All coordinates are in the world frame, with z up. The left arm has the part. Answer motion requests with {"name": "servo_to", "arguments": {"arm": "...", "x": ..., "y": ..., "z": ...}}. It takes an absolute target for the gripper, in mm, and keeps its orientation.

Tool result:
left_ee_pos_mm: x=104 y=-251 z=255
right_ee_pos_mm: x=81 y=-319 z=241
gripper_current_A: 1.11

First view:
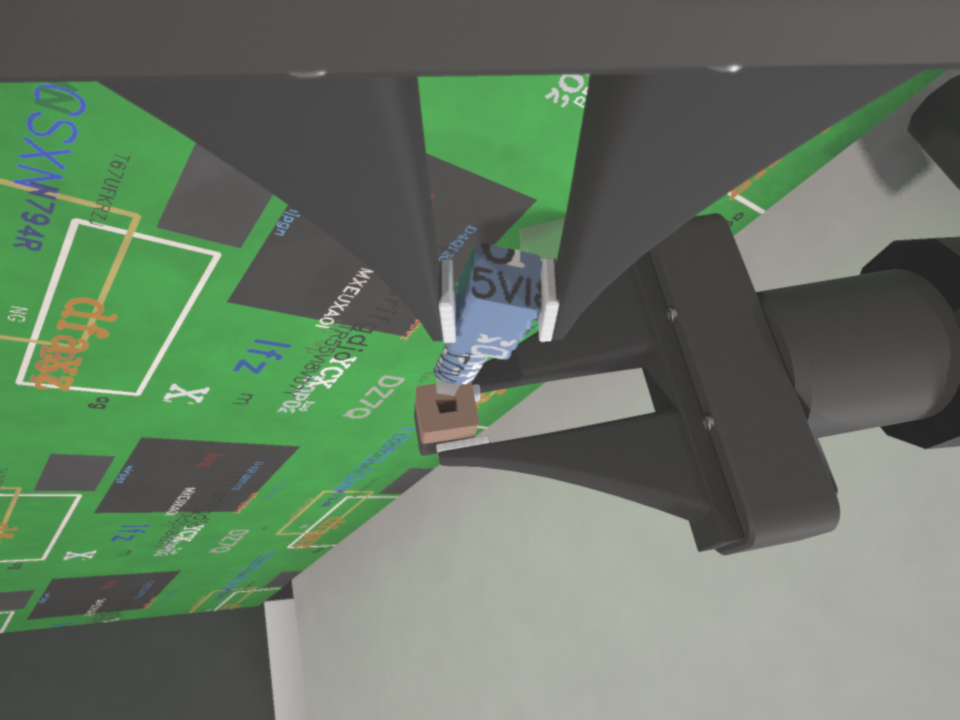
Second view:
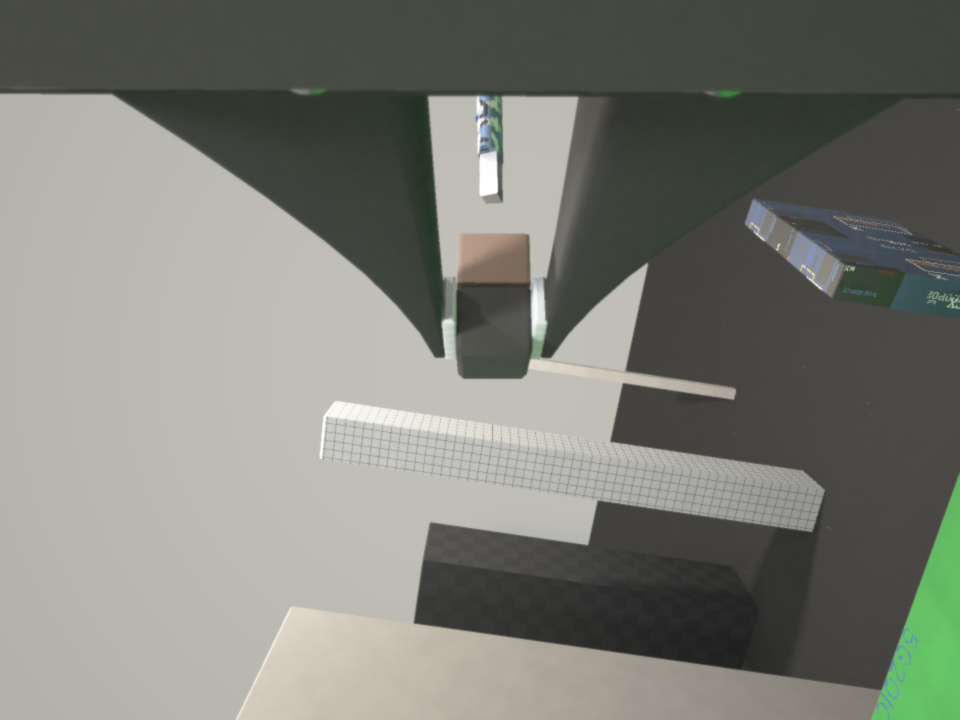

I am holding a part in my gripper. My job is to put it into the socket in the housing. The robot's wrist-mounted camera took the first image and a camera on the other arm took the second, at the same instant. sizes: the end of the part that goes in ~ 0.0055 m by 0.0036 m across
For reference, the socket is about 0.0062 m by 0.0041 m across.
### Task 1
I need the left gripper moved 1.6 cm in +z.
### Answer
{"name": "servo_to", "arguments": {"arm": "left", "x": 104, "y": -251, "z": 271}}
